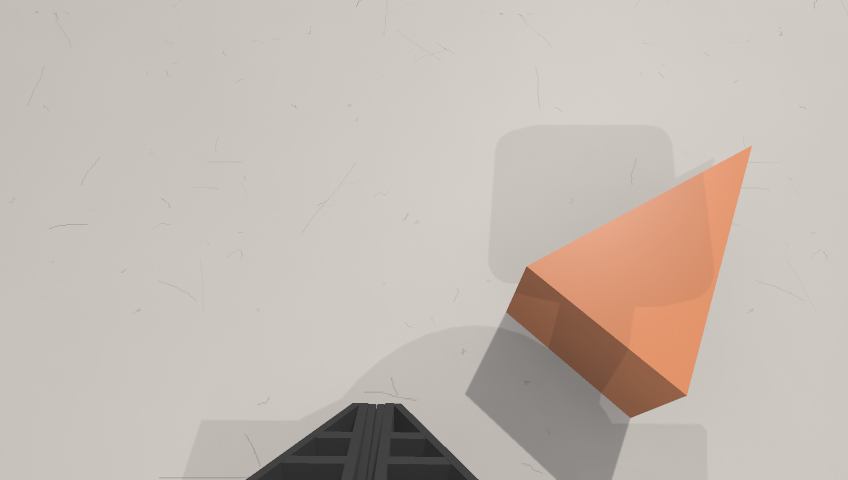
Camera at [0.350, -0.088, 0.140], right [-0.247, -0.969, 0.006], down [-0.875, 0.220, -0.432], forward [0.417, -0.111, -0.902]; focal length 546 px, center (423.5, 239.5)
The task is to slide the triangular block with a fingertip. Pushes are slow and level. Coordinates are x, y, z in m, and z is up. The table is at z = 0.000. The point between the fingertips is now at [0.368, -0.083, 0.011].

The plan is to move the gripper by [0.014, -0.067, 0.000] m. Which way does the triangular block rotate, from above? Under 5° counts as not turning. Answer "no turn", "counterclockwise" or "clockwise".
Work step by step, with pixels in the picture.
The push goes from [377, 419] to [629, 295].
In the picture, it goes mostly right.
The center of mass is at [632, 286]. Projected to the push's height, it's at [625, 293].
The push's line passes through the center of mass.
Pushing right, through the center of mass, slides it with almost no turn.
Answer: no turn

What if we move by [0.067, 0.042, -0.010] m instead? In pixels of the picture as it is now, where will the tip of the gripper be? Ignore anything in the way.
[185, 224]

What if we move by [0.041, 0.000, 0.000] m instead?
[343, 259]

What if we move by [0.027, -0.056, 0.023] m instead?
[591, 216]
